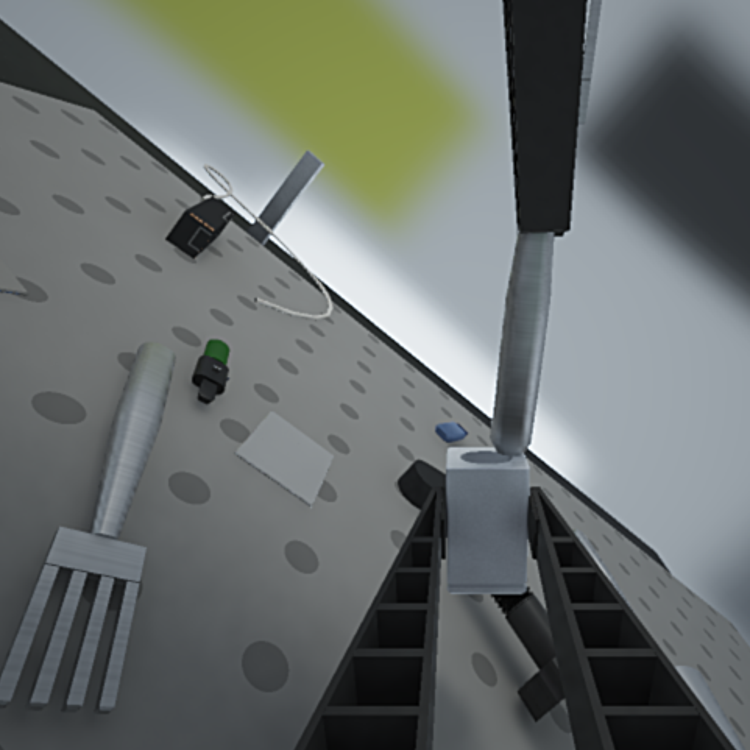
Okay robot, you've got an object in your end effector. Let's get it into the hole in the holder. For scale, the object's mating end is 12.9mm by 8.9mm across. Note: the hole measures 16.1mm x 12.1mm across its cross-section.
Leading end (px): (509, 452)
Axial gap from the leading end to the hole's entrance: 0.12 cm
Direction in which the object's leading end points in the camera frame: [-0.09, 0.97, 0.21]

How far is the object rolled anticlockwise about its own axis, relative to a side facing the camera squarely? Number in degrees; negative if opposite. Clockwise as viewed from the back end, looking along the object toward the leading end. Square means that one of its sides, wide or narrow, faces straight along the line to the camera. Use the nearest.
4
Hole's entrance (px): (486, 457)

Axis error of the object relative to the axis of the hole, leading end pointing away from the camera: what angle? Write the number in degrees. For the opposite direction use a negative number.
2
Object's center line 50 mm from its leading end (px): (529, 287)
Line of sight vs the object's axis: 71°

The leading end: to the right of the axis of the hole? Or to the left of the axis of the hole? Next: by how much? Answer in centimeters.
Right, 0.70 cm
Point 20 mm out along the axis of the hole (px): (486, 392)
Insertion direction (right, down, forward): [0.00, 0.99, 0.17]
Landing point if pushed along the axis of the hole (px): (509, 456)

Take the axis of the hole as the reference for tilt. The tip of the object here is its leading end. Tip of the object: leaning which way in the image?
Left
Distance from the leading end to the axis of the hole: 0.71 cm
